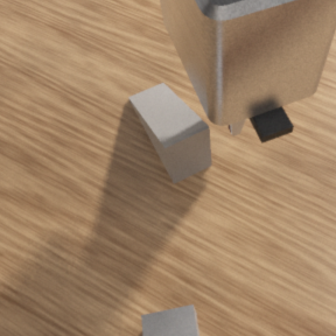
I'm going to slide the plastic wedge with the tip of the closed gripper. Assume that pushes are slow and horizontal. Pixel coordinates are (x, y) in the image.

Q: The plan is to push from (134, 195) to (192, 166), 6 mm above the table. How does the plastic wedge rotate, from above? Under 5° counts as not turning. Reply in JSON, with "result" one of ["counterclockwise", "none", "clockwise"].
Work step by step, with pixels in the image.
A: In the image, it goes mostly right.
The center of mass is at (172, 130). Projected to the push's height, it's at (174, 138).
The push's line passes below the center of mass.
Pushing right, below the center of mass, turns it counterclockwise.
Answer: {"result": "counterclockwise"}
